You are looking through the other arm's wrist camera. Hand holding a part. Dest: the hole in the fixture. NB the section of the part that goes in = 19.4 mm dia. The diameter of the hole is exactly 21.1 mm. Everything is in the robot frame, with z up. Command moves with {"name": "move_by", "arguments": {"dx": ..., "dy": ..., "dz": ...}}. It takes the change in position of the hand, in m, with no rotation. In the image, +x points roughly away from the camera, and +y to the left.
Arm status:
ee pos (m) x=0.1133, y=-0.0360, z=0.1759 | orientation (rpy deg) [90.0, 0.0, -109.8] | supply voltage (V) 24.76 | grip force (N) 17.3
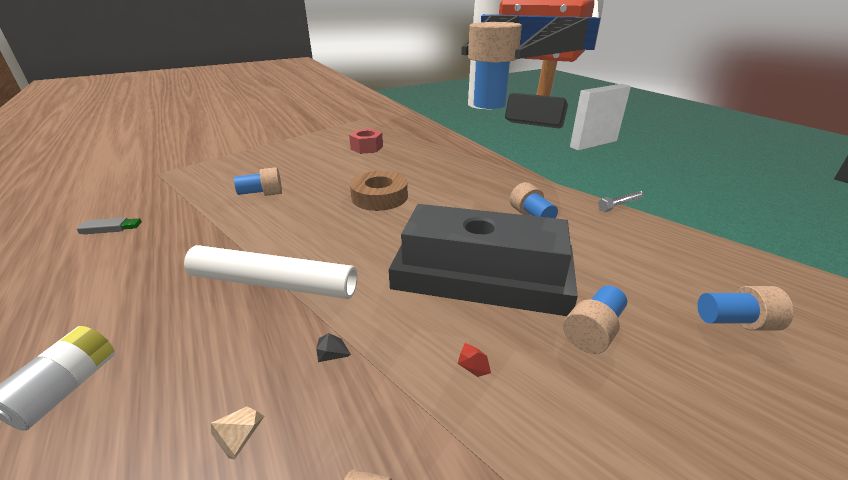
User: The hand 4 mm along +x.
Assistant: {"name": "move_by", "arguments": {"dx": 0.0040, "dy": 0.0000, "dz": 0.0000}}
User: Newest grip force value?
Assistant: 17.3 N
